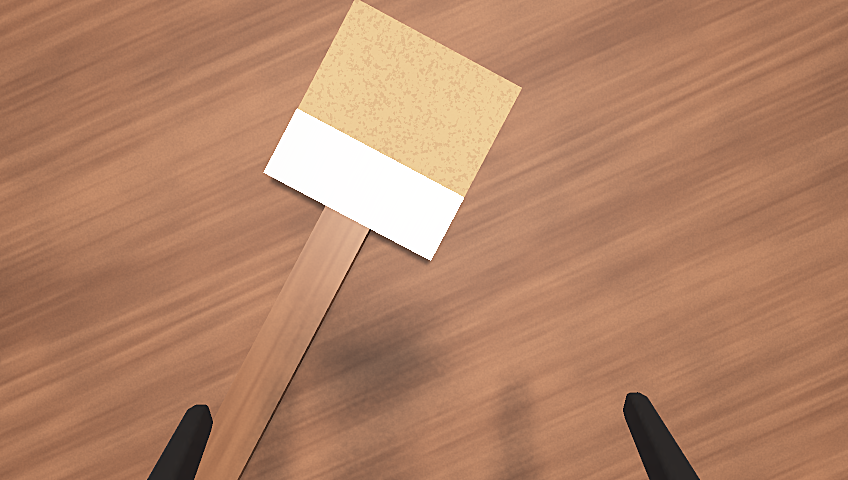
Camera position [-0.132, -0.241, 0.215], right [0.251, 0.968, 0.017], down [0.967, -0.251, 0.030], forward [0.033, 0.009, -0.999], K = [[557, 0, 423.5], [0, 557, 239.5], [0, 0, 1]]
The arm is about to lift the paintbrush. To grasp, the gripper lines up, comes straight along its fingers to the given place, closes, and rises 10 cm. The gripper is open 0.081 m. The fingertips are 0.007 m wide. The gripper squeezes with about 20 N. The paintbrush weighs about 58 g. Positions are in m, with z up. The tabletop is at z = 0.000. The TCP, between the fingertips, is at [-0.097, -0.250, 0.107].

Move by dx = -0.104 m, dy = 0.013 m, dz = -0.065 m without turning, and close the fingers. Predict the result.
The fingers miss it, and close on air.
